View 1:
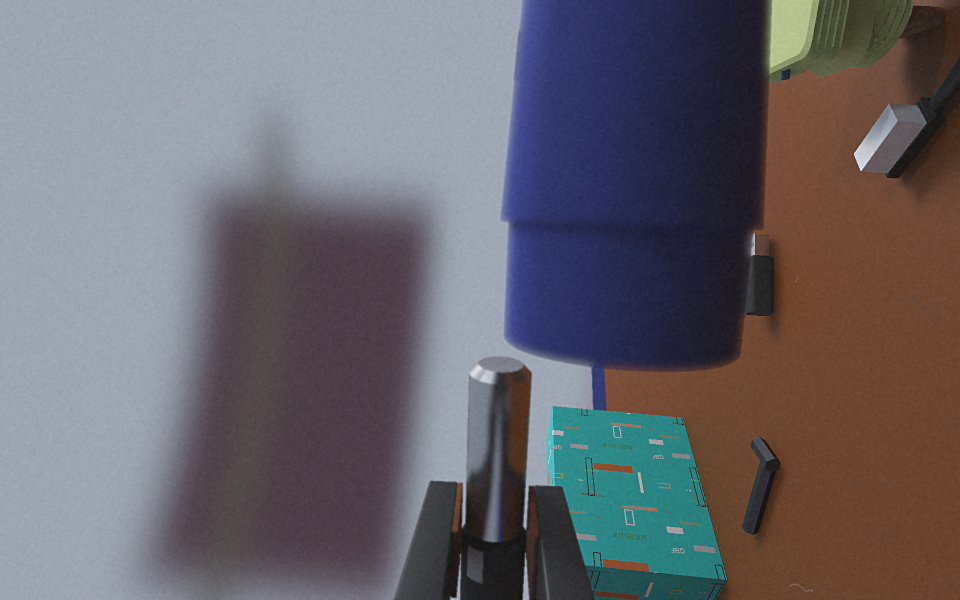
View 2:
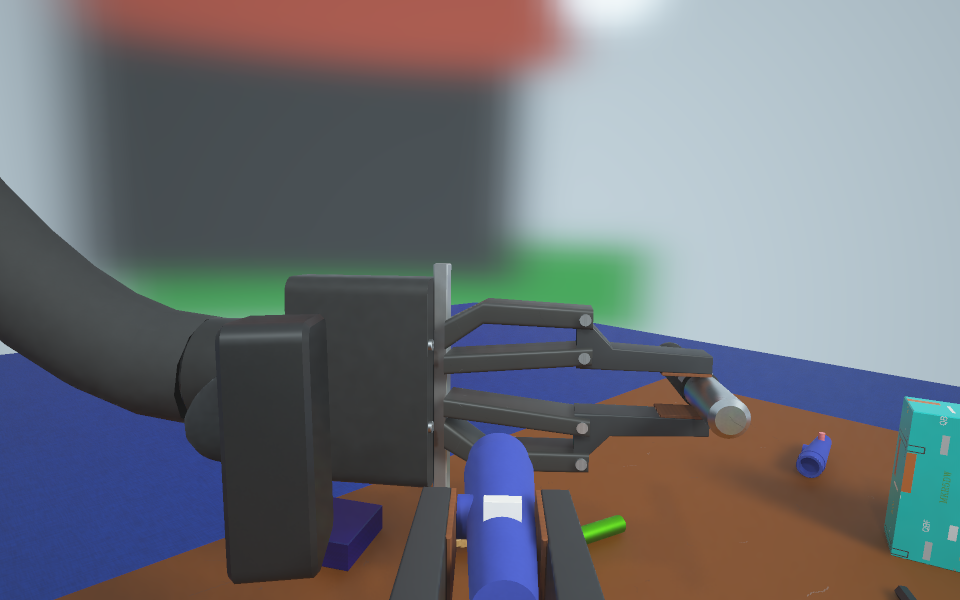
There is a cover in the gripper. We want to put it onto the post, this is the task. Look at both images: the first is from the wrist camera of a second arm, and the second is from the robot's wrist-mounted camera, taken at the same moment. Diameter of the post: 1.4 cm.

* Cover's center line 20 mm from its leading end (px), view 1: [634, 93]
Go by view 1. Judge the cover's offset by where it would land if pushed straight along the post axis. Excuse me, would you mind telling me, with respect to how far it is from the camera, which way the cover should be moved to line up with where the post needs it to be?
Farther from the camera
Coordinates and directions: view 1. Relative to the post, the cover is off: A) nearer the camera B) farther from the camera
A
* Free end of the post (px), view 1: [500, 364]
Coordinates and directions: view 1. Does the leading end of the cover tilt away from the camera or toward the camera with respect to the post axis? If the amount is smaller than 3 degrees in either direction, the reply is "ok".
Toward
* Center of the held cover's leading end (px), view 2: [498, 462]
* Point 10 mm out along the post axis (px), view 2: [739, 429]
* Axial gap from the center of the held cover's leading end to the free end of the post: 30.1 mm
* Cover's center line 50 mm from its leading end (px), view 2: [501, 547]
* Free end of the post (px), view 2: [730, 420]
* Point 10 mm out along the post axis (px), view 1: [502, 320]
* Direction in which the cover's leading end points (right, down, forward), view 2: [0.02, -0.11, 0.99]
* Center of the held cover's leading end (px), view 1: [616, 344]
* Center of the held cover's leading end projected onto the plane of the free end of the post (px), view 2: [507, 431]
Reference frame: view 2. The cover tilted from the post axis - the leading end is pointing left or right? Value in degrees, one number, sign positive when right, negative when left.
-6.6
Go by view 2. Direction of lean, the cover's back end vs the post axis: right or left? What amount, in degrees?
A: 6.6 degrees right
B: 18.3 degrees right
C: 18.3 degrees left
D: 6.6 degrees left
A
